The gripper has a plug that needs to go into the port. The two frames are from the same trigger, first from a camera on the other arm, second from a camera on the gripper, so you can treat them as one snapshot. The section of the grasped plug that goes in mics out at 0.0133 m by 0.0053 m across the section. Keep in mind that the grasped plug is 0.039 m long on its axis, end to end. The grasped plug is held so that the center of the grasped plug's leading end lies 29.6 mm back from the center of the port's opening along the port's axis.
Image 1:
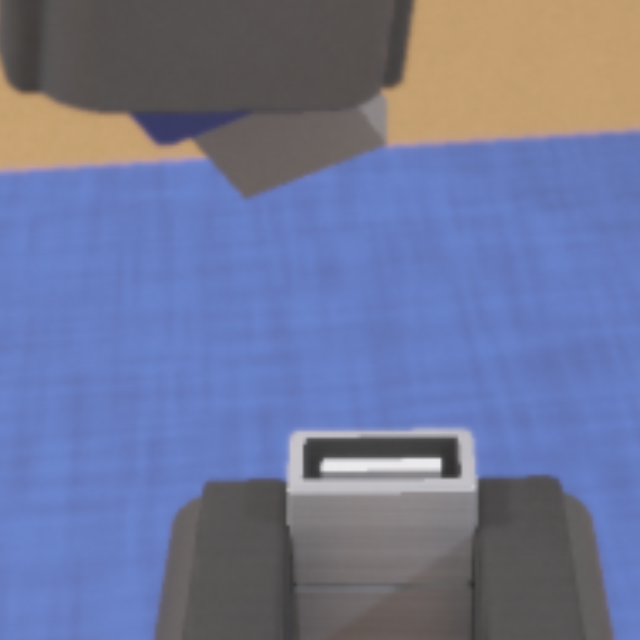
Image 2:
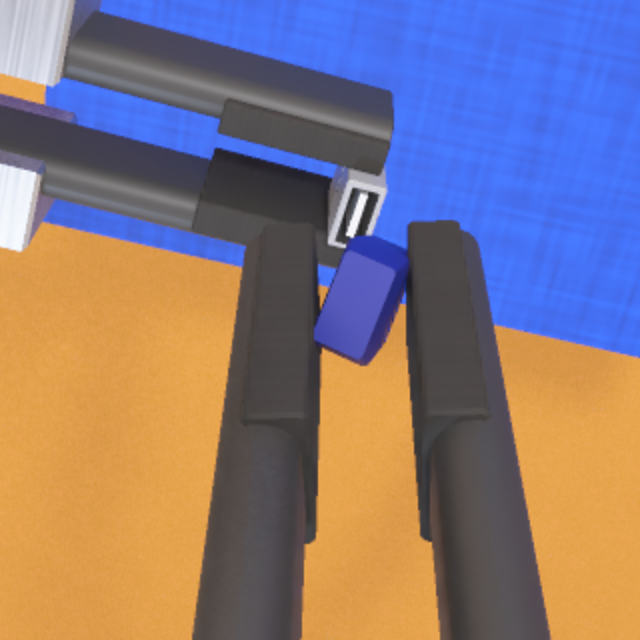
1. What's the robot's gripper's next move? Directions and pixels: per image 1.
Swing the plug's back end 28° right and 18° farther from the camera, pivoting on its tip. Twist it 4° counterclockwise, as seen from its back end. Move the plug 5.0 mm right and 3.1 mm closer to the camera. Then push it straight in.
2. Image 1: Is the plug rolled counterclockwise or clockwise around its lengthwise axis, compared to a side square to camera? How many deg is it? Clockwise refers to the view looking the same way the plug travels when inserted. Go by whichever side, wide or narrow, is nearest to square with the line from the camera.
clockwise, 28°
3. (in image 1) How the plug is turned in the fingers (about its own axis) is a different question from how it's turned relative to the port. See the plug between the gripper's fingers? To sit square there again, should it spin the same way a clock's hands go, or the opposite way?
It should spin the opposite way to a clock's hands, by 24°.
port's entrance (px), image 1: (381, 457)
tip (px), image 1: (316, 151)
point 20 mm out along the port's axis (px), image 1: (379, 268)
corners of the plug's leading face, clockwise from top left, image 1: (248, 155), (388, 99), (389, 146), (245, 201)
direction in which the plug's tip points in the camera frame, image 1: [0.47, 0.58, 0.66]
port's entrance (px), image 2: (356, 217)
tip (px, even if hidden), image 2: (381, 285)
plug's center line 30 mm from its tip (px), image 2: (361, 299)
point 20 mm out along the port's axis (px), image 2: (357, 273)
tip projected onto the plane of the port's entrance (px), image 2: (377, 201)
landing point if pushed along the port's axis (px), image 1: (326, 437)
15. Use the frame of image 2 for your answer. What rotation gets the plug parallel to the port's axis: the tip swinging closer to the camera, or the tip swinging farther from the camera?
closer
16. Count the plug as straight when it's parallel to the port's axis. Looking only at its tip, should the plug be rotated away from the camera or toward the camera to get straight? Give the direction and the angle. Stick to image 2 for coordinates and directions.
Toward the camera, 32°
